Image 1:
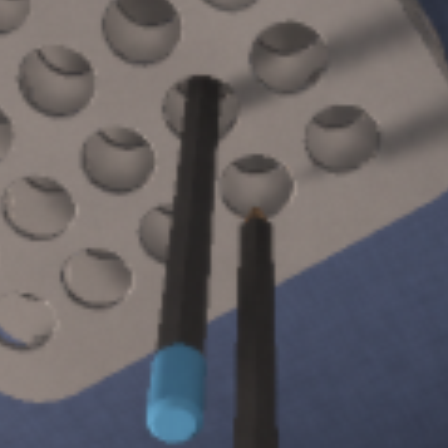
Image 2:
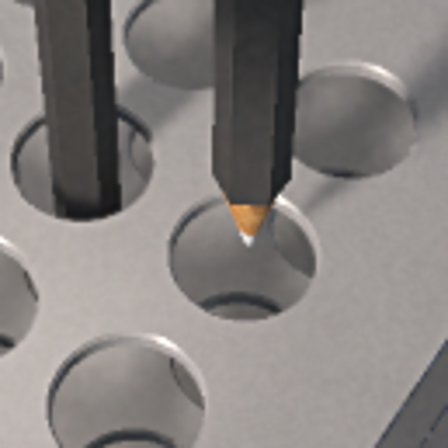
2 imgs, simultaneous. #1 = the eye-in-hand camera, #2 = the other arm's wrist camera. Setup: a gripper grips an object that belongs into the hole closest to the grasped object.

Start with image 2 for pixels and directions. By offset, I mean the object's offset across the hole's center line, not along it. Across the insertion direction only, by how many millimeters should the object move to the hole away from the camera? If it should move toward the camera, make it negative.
+1 mm
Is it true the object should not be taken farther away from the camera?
No
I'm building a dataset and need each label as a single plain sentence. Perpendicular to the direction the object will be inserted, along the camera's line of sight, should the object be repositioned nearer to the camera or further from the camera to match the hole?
It should be repositioned further from the camera.
